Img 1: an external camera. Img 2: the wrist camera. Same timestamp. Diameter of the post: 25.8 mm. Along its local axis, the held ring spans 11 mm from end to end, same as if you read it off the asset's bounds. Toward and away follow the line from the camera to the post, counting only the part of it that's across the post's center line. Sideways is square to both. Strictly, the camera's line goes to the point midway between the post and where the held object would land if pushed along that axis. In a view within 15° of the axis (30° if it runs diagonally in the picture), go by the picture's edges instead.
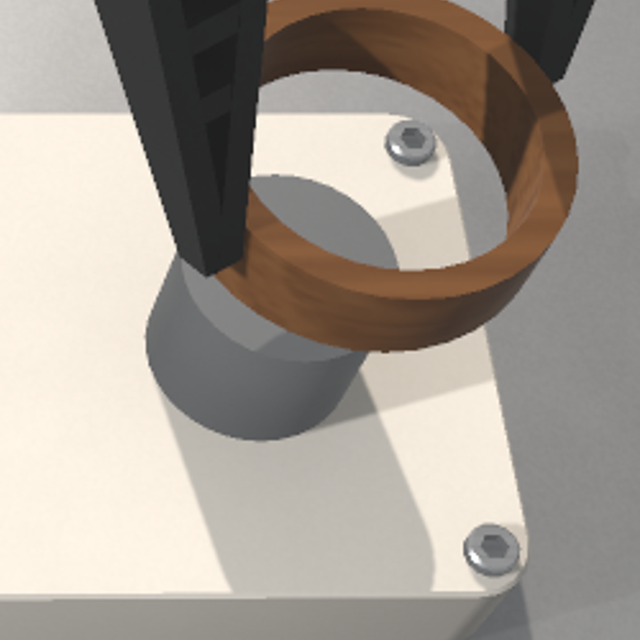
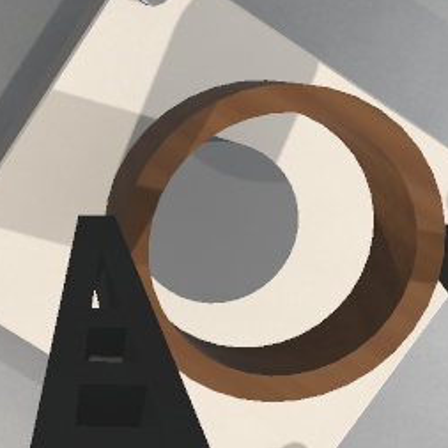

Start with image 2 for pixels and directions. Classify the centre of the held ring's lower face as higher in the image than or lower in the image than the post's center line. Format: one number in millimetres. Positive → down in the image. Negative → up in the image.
-1.8

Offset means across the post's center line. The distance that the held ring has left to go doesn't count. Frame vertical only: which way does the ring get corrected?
Toward the bottom

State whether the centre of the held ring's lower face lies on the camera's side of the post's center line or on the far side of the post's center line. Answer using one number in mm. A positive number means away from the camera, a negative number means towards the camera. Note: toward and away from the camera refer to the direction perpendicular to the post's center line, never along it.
-2.1
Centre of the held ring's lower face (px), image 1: (355, 194)
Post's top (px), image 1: (290, 266)
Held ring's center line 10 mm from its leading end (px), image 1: (382, 142)
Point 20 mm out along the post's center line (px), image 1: (338, 171)
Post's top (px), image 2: (216, 223)
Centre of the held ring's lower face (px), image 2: (251, 229)
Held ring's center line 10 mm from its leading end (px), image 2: (278, 244)
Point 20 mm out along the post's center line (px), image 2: (262, 251)
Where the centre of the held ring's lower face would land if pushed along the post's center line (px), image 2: (211, 206)
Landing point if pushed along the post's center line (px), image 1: (310, 278)
